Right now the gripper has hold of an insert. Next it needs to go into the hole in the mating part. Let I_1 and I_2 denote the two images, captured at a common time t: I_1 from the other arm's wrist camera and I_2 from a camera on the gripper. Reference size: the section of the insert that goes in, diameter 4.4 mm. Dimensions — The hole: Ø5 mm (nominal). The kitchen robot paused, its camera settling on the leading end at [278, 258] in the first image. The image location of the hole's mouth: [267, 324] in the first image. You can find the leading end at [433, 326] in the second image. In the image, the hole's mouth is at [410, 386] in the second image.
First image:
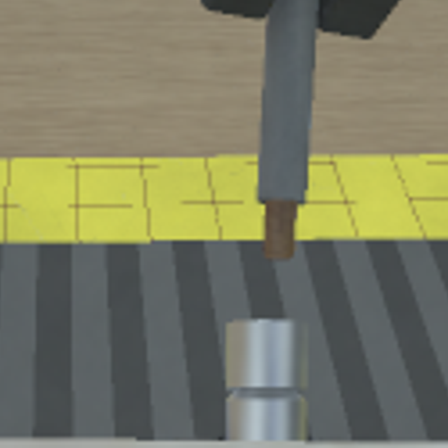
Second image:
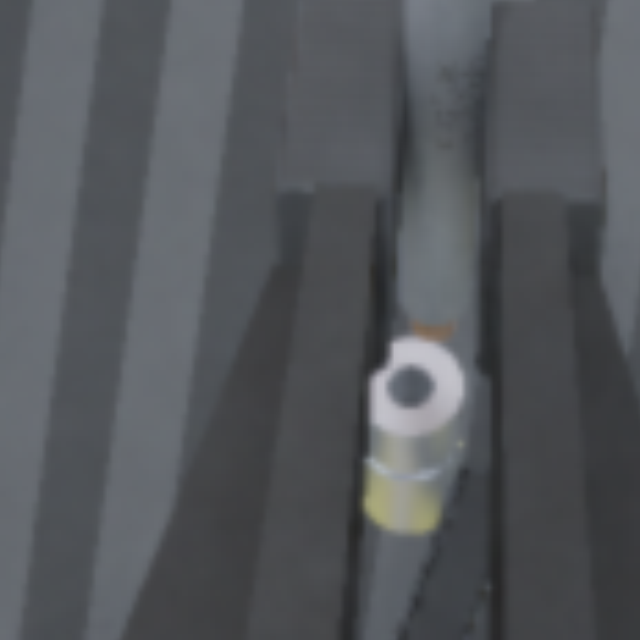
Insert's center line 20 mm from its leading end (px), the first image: [286, 107]
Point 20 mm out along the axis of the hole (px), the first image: [268, 174]
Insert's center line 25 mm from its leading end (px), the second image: [438, 209]
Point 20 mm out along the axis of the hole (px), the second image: [411, 283]
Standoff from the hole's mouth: 9 mm
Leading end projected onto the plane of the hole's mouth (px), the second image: [432, 372]
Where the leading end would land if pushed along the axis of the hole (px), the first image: [277, 327]

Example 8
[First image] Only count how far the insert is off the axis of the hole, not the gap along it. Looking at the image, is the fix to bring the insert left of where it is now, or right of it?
The fix is to bring it left.

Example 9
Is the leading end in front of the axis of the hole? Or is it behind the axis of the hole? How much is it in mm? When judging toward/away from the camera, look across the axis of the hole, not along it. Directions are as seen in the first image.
2 mm behind

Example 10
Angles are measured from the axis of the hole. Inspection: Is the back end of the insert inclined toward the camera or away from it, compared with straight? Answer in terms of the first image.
The back end is inclined 5° toward the camera.

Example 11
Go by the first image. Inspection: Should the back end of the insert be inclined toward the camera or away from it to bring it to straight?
The back end should be inclined 5° away from the camera.

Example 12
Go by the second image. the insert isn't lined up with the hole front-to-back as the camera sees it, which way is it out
back, away from the camera

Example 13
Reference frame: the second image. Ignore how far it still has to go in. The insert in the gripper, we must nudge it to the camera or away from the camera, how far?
To the camera, 2 mm.
